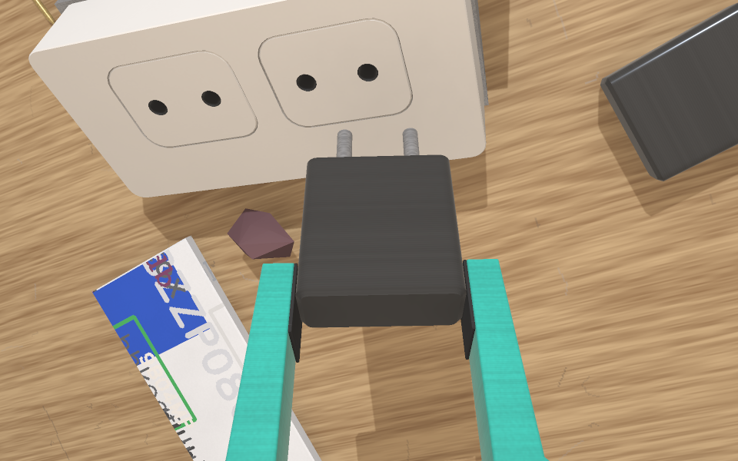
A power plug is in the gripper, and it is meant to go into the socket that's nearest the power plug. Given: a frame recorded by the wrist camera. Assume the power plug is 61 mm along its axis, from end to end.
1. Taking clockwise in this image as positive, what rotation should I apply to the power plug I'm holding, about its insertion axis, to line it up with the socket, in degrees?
-13°
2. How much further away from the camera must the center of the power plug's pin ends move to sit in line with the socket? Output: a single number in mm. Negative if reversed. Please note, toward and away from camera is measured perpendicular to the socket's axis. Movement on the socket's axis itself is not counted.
-7.5
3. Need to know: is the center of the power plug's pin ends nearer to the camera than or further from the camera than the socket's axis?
Further
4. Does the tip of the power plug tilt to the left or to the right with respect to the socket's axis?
Left
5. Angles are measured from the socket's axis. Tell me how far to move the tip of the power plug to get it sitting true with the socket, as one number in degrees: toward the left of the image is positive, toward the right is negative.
-6°
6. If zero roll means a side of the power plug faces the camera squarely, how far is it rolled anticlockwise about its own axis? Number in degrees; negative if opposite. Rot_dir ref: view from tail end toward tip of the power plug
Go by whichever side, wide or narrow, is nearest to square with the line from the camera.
0
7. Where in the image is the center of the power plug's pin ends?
[377, 133]
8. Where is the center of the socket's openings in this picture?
[336, 77]
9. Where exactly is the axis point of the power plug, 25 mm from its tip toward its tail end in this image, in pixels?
[378, 196]
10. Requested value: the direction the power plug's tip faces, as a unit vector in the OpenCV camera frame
[-0.01, -0.77, 0.64]
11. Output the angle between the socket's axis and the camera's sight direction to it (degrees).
37
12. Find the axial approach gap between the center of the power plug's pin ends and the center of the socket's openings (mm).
12.3
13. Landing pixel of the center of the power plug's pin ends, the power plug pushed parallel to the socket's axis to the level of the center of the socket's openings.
[380, 106]
